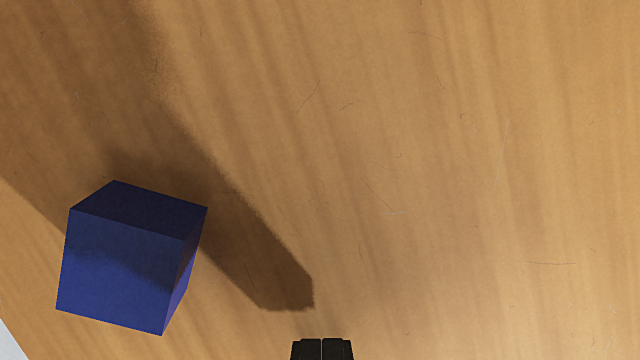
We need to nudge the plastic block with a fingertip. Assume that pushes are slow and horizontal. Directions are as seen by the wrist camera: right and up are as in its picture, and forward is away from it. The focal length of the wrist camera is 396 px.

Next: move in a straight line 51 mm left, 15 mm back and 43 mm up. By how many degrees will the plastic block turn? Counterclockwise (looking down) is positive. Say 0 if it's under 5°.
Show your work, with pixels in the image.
The push goes from (321, 353) to (162, 239).
In the image, it goes mostly left.
The center of mass is at (136, 254). Projected to the push's height, it's at (139, 251).
The push's line passes above the center of mass.
Pushing left, above the center of mass, turns it counterclockwise.
Answer: 19
